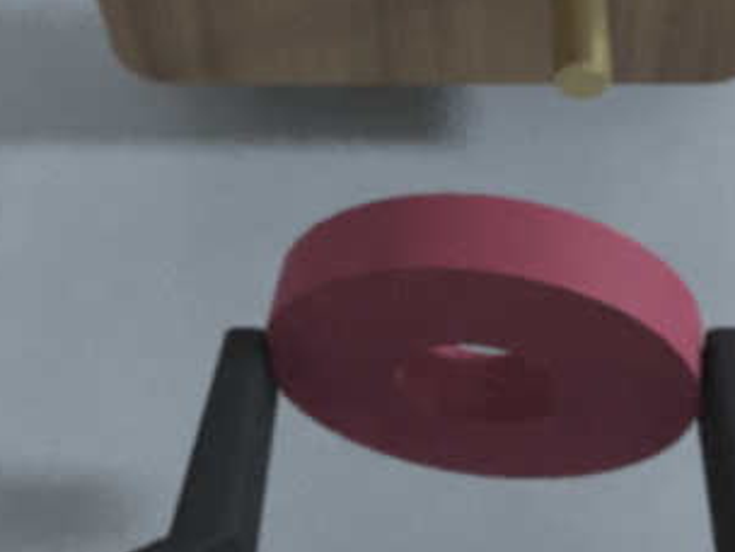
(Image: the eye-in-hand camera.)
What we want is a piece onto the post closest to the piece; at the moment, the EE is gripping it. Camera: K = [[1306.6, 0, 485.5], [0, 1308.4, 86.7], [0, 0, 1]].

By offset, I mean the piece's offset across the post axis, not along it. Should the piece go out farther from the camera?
No

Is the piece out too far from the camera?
Yes

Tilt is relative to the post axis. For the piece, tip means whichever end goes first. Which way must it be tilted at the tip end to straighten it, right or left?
left

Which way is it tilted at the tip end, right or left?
right

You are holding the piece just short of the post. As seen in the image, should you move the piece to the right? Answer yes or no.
Yes

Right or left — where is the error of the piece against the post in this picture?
Left
